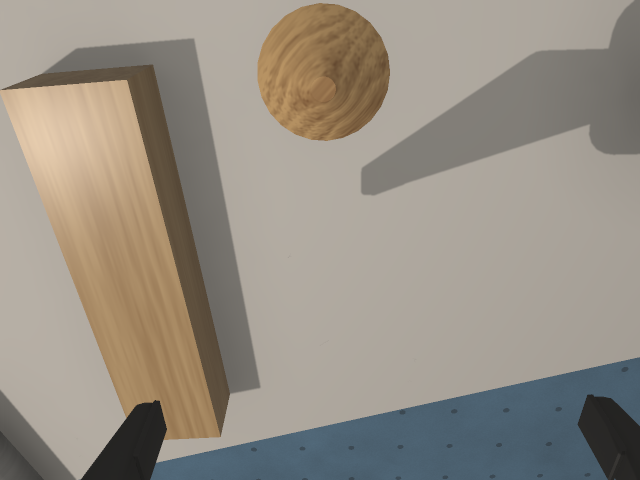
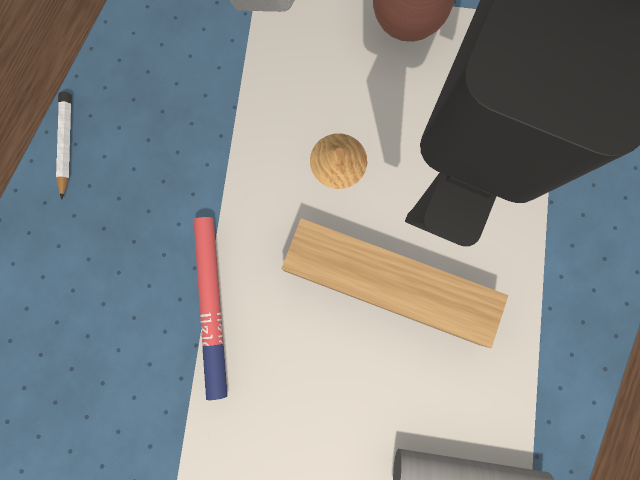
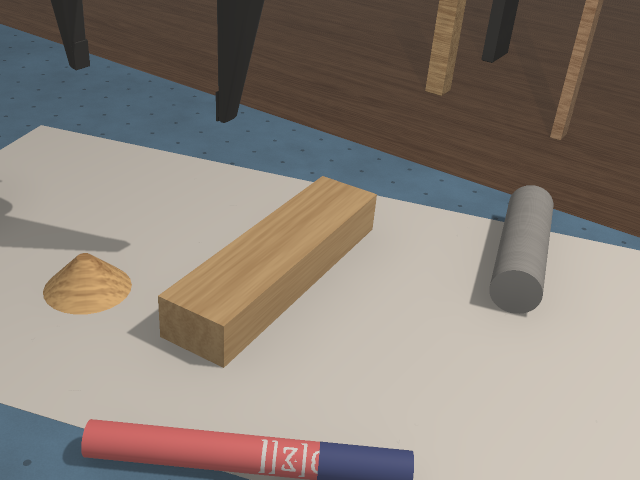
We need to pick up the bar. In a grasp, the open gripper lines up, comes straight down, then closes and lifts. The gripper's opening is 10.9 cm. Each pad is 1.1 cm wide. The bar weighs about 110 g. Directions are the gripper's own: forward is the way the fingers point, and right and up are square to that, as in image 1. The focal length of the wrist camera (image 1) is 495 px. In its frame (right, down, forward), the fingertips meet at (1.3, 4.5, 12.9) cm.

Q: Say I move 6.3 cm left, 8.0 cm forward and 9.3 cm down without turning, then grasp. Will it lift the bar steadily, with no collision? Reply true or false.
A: true

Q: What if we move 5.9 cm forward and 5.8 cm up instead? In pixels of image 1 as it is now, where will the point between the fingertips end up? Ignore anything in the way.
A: (359, 127)

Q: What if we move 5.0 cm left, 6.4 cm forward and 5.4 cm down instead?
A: (238, 384)

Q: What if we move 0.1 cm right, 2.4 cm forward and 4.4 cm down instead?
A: (365, 446)

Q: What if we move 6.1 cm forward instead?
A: (357, 280)
